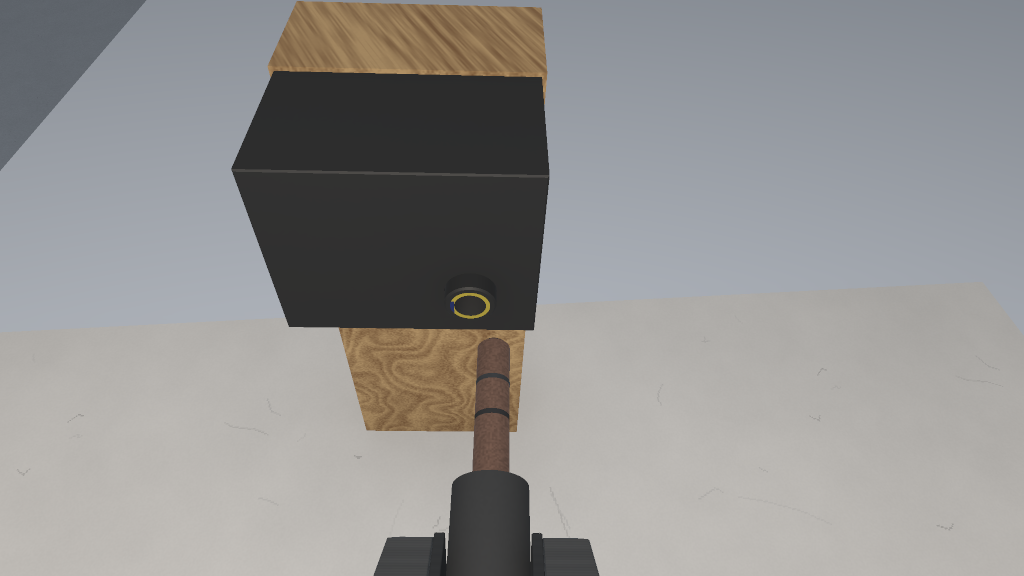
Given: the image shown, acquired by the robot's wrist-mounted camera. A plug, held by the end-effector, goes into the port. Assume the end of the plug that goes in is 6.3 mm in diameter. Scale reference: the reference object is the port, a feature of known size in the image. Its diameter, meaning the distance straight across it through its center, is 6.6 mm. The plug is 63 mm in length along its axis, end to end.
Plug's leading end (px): x=493, y=344
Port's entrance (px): x=470, y=305
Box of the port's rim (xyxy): [454, 295, 486, 315]
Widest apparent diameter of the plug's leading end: 22 px
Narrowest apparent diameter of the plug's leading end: 13 px
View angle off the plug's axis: 53°
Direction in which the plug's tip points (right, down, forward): [0.01, -0.74, 0.67]
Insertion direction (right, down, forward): [0.00, -0.75, 0.66]
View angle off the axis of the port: 51°
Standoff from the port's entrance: 9.3 mm
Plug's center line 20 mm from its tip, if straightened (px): x=493, y=435
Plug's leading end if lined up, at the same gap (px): x=468, y=341
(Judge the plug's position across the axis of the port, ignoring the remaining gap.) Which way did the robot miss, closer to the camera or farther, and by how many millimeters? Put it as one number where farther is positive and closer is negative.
+0.7 mm
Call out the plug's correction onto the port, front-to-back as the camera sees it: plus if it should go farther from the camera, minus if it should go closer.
-0.7 mm
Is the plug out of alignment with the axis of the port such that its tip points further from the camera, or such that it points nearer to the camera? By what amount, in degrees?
Further, 1°
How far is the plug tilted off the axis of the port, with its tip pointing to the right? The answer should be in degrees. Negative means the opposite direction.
1
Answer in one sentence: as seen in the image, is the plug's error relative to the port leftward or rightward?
Its error is rightward.
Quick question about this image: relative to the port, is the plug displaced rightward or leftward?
It's displaced rightward.
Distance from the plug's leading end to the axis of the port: 5.0 mm
